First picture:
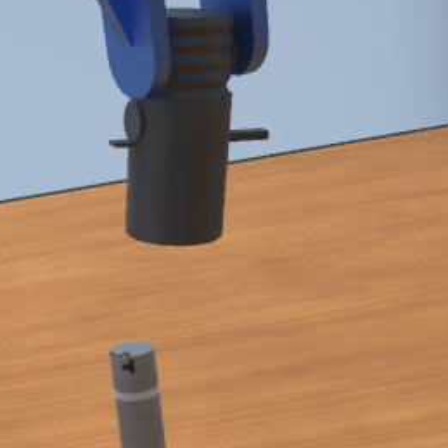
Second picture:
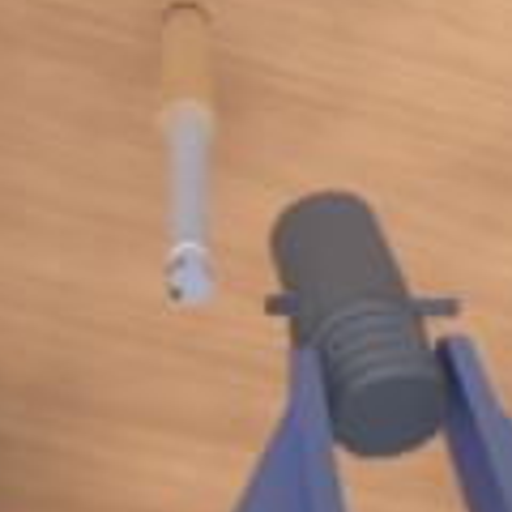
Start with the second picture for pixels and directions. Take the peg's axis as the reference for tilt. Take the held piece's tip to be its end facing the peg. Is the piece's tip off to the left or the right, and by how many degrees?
The left, 6°
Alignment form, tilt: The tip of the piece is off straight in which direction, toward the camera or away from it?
The tip is off straight by 7° toward the camera.
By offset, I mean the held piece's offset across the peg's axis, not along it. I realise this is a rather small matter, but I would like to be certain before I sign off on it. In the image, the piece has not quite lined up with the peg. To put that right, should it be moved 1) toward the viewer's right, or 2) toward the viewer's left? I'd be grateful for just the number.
2
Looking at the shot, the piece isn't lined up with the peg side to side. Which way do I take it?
Left
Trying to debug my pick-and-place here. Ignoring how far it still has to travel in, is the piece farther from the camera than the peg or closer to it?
Closer
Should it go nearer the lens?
No
